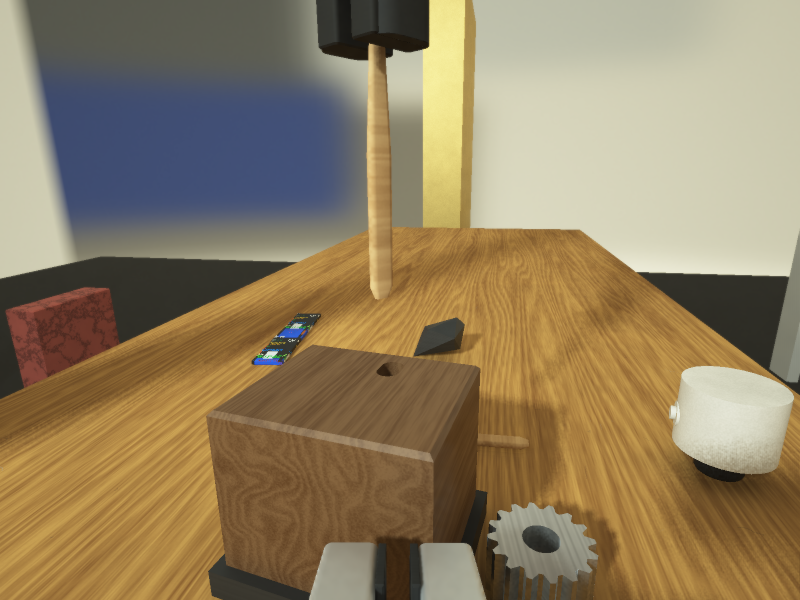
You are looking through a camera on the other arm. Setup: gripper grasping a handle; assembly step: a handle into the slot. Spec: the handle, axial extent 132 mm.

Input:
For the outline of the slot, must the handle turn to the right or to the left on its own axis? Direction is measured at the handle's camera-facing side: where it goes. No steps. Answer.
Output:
right
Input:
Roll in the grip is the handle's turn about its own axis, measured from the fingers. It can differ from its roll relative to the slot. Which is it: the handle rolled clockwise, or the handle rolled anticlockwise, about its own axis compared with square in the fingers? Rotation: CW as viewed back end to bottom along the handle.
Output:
clockwise
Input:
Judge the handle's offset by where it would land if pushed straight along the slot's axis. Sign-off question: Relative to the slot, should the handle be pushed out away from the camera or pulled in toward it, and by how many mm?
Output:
Out away from the camera, 6.4 mm
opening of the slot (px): (390, 368)
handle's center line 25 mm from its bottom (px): (380, 223)
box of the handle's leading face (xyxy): [375, 296, 388, 299]
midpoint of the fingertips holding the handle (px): (374, 48)
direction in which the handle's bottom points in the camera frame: [0.01, 0.96, 0.27]
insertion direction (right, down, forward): [0.01, 0.96, 0.27]
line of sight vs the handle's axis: 75°
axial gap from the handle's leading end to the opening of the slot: 29.0 mm
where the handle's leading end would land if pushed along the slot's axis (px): (383, 376)
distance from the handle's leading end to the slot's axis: 6.9 mm
